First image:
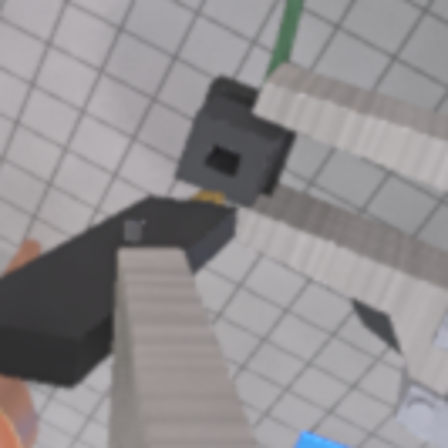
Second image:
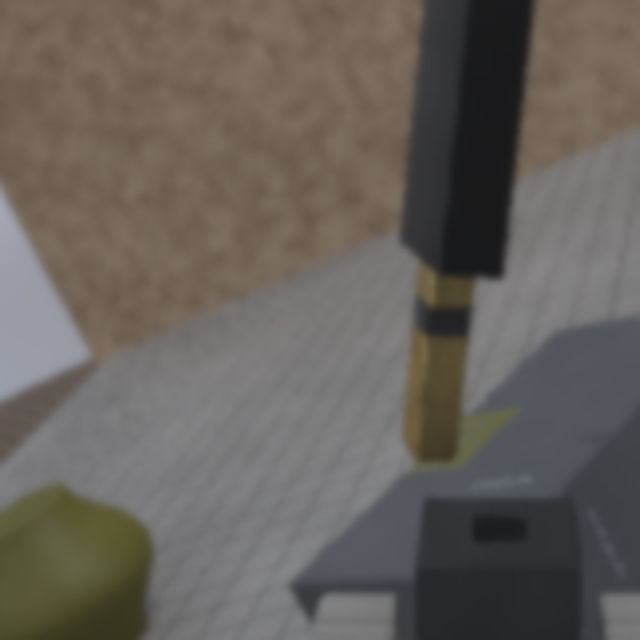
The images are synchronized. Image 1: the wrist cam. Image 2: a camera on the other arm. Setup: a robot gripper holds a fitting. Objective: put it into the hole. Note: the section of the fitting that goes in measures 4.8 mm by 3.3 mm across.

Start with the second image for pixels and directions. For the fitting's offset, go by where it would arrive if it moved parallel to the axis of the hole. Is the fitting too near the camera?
Yes
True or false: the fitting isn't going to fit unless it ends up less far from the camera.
False
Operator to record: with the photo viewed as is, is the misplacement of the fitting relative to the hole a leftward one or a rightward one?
Leftward
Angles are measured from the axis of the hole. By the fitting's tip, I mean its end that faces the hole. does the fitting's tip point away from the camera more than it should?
no
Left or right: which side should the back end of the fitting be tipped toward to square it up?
Left
